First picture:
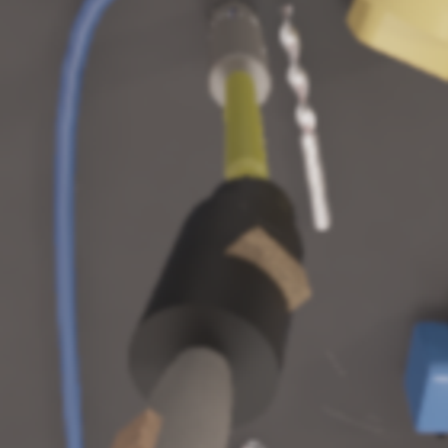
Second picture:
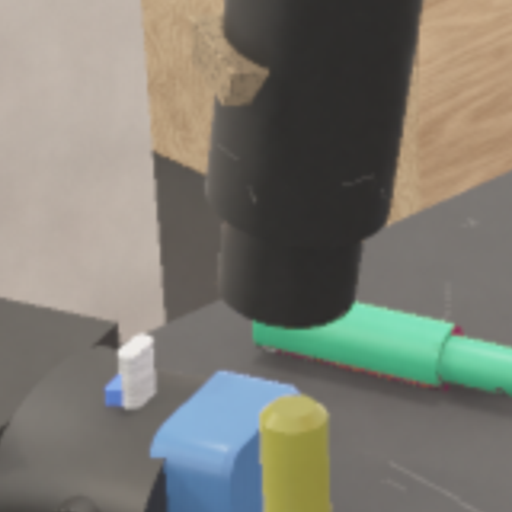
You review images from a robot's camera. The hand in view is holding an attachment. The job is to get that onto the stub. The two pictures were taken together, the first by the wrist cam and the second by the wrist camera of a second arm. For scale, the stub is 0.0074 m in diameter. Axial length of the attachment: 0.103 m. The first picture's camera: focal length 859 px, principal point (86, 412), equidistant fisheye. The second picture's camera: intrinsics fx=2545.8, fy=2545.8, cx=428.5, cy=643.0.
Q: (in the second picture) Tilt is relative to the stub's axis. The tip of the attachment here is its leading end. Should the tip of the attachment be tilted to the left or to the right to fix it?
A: The tip should be tilted to the right.
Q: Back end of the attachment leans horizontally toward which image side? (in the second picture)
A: Right
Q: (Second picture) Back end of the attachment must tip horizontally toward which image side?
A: Left
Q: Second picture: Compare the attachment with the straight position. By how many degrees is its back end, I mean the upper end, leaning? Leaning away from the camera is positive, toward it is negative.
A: -5°
